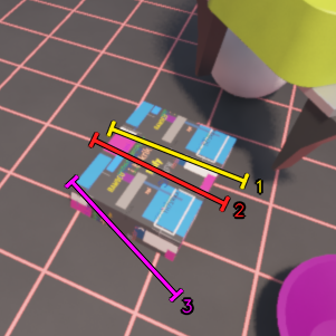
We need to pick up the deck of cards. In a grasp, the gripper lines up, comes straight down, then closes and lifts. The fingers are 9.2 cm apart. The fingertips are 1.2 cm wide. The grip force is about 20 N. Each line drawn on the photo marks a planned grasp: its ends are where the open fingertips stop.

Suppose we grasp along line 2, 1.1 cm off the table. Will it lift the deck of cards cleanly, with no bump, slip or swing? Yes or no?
Yes
